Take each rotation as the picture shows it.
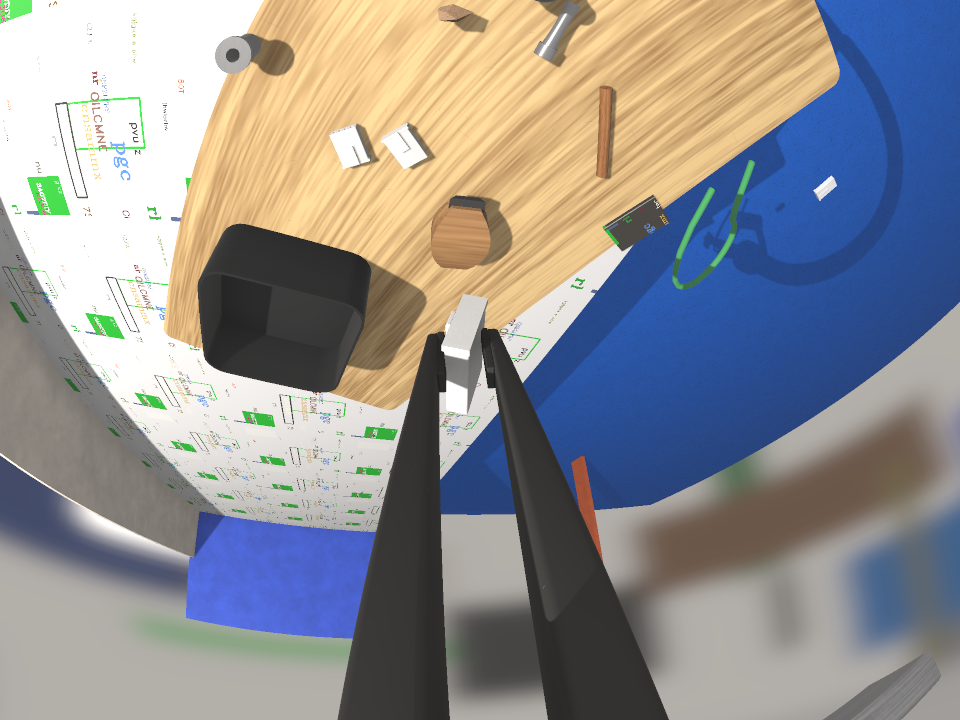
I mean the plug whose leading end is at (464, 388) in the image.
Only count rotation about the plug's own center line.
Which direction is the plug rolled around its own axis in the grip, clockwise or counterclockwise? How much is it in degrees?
17.9 degrees clockwise

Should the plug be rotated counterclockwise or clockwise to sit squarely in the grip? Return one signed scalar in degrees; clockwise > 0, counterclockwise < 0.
-17.9

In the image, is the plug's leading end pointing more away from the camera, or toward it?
Away
